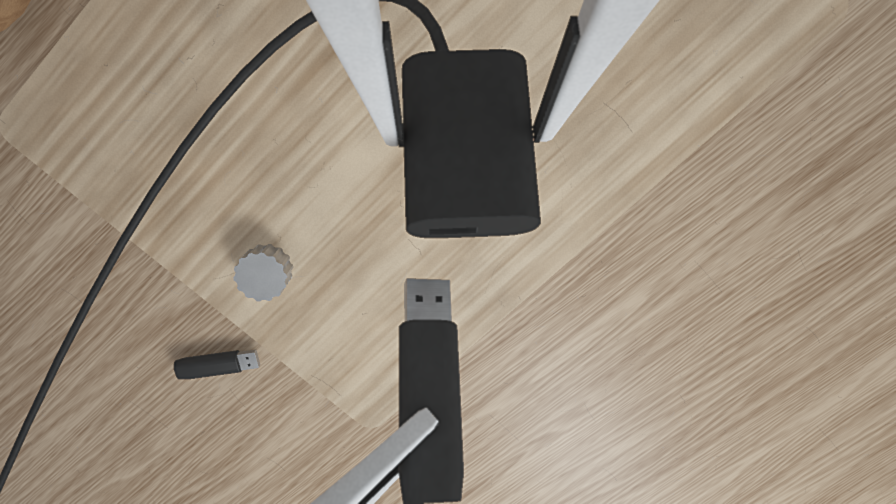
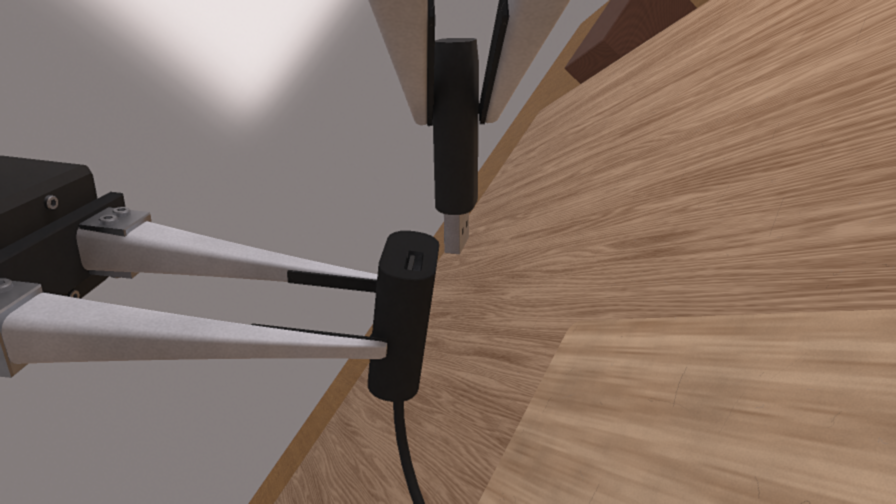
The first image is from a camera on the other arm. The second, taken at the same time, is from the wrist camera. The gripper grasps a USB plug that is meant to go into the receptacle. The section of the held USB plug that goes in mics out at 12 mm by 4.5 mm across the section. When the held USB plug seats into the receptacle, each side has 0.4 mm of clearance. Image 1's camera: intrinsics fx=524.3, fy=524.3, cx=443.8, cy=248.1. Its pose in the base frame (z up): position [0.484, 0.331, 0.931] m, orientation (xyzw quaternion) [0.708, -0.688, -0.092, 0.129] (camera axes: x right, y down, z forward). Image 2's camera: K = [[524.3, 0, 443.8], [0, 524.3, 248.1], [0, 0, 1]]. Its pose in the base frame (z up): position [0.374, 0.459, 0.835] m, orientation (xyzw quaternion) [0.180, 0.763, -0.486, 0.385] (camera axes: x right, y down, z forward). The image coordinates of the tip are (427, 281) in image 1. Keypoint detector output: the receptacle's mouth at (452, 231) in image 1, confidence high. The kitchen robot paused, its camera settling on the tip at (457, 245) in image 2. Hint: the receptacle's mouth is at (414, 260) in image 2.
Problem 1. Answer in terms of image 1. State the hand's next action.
Tilt the USB plug's rear end 9 degrees further from the camera, pivoting on its tip. Twist it 12 degrees anticlockwise, as seen from its rear end. Move the USB plug 7.3 mm to the right and 11.6 mm nearer to the camera. Then slide it straight in.
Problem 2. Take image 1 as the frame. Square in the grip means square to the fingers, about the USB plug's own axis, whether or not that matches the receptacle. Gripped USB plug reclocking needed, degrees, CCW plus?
+18°
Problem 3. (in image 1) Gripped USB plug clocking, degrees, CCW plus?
-18°
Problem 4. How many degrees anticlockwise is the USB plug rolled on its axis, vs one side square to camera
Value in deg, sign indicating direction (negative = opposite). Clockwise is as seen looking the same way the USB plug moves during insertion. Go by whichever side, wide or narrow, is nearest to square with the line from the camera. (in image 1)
-11
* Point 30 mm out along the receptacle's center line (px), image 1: (458, 350)
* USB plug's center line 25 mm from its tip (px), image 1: (429, 374)
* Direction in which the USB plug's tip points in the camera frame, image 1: [-0.03, -0.92, 0.39]
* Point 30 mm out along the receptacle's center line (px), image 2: (426, 165)
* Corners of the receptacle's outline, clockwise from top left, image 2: (408, 250), (424, 252), (421, 271), (403, 269)
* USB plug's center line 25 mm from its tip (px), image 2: (456, 158)
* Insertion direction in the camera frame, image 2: [-0.14, 0.89, 0.43]
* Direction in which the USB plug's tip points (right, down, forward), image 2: [0.02, 0.90, 0.43]
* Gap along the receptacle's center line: 10.5 mm
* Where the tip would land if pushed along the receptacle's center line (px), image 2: (451, 277)
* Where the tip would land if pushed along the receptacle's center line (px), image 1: (425, 243)
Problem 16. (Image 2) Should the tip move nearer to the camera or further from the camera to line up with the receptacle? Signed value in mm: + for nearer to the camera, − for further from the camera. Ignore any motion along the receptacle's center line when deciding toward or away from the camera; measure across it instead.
-7.2
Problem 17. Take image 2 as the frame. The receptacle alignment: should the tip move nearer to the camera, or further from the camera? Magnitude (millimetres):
7.2 mm further
